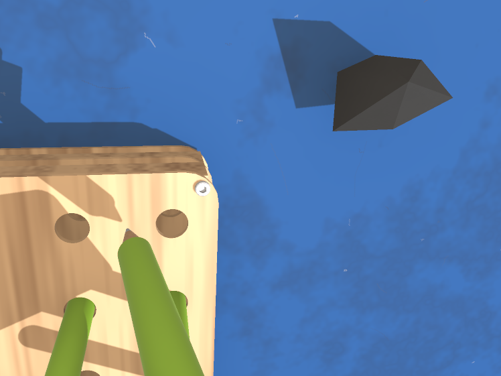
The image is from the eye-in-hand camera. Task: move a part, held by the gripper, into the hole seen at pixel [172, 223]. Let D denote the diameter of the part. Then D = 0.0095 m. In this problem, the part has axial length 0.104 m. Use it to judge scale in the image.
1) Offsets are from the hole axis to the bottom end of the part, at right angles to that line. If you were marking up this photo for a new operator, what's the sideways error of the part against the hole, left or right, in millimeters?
Left, 14.2 mm

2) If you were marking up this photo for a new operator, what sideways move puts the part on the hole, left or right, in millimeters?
Right, 14.2 mm

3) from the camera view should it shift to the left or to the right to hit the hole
to the right

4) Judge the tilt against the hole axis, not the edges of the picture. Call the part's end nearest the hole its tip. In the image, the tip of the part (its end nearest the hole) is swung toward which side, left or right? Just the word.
left

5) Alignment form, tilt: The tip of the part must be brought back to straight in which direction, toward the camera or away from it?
The tip must be brought back 6° toward the camera.
